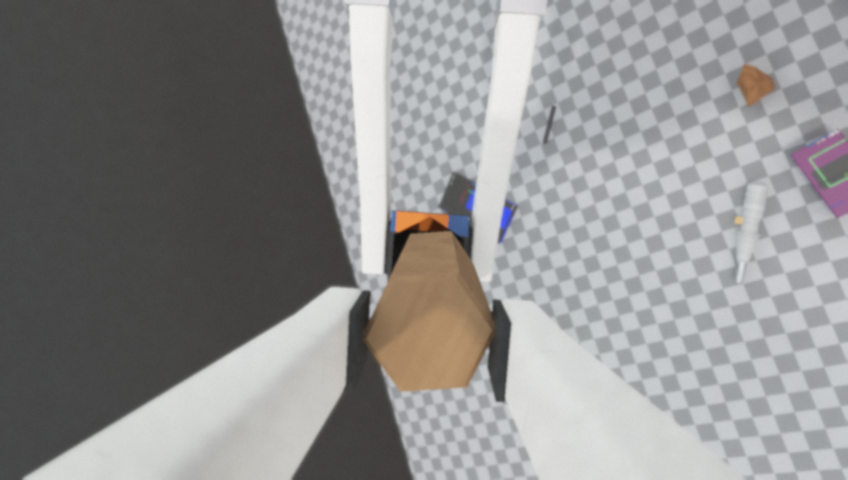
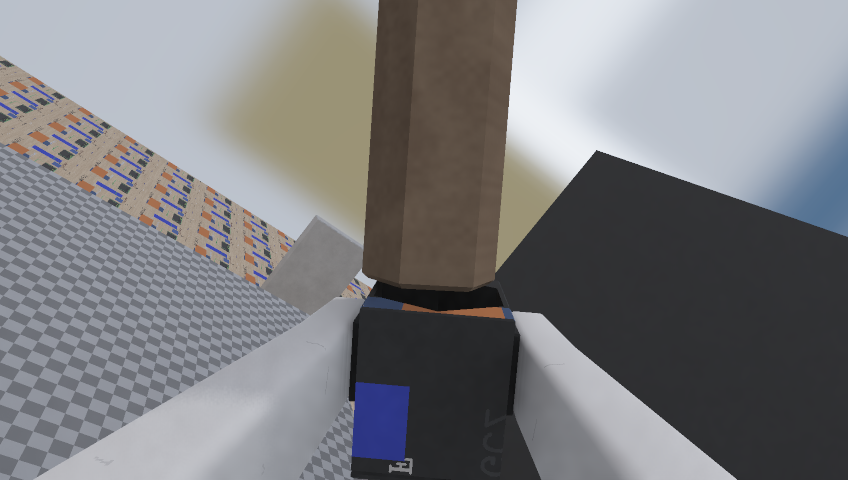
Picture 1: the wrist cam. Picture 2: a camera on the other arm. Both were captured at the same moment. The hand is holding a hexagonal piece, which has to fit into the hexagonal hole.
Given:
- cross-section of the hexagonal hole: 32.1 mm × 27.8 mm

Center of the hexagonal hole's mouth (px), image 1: [427, 257]
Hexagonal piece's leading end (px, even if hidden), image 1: [433, 266]
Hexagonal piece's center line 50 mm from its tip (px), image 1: [431, 296]
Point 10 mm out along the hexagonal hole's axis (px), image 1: [427, 259]
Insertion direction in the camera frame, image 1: [0.03, -0.05, 1.00]
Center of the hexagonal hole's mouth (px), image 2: [439, 291]
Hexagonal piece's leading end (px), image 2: [428, 280]
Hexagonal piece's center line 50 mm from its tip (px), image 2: [444, 62]
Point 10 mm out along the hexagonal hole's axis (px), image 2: [442, 248]
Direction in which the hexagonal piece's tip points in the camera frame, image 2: [-0.07, 0.99, 0.08]
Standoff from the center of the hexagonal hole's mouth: 0.2 cm
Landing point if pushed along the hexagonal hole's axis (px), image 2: [428, 287]
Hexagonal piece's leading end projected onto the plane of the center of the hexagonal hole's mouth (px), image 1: [433, 266]
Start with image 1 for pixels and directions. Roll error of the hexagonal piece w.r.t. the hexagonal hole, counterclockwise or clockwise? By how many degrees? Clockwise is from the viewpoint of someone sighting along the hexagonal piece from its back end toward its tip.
Clockwise, 22°
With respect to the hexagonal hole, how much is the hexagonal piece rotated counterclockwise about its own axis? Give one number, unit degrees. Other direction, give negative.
-22
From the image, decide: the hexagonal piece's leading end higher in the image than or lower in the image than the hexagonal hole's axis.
Lower
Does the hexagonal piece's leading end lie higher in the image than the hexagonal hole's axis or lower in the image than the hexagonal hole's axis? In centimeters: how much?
Lower, 0.4 cm
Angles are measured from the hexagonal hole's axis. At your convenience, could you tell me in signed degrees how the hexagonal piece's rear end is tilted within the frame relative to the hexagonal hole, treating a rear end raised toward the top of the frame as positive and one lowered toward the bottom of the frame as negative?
-4°
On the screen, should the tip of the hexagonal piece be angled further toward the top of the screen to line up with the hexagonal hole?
No
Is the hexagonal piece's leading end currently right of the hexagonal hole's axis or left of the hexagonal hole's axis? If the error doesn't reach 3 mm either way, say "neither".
neither
